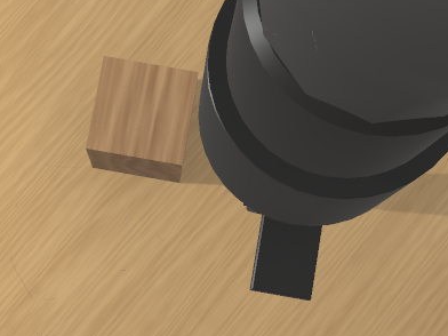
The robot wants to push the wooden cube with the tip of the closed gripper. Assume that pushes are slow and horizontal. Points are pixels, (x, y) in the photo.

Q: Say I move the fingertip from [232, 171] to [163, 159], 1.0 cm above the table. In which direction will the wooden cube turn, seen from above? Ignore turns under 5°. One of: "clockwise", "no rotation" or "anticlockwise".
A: clockwise

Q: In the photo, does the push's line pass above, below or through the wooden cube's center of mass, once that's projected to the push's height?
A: Below it

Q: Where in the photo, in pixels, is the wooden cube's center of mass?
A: [143, 122]
